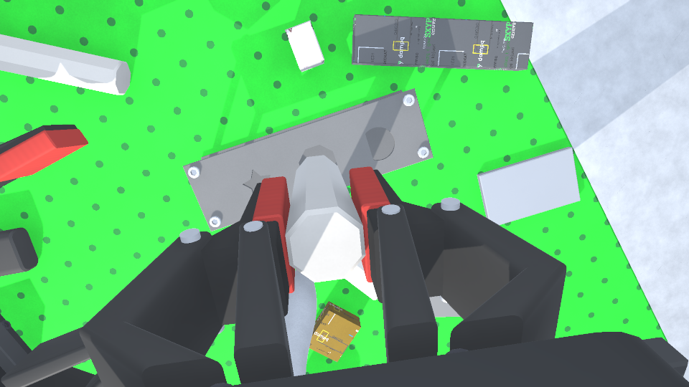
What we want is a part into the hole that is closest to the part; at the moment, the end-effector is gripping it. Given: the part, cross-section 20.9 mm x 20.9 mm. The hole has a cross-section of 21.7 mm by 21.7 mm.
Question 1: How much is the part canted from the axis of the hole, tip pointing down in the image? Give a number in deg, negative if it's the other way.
-1
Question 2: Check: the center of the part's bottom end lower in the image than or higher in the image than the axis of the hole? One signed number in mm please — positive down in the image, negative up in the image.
0.0
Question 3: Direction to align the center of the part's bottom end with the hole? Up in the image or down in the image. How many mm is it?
0.0 mm
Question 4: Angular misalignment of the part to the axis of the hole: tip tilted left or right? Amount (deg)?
Left, 2 degrees
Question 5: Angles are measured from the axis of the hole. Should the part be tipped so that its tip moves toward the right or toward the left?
Its tip should move toward the right.
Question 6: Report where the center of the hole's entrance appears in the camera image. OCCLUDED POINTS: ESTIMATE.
(318, 164)
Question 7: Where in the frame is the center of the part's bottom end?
(317, 175)
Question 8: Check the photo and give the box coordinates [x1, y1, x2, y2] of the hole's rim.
[299, 145, 336, 182]
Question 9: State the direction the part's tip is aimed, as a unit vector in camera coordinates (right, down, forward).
[-0.09, -0.24, 0.97]
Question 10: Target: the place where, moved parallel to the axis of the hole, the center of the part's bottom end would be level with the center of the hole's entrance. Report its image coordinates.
(318, 164)
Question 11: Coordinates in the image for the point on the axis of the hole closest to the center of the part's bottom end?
(317, 175)
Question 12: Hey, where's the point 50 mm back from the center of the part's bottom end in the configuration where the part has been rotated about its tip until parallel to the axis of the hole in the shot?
(317, 199)
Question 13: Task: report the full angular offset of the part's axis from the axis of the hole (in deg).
2 degrees
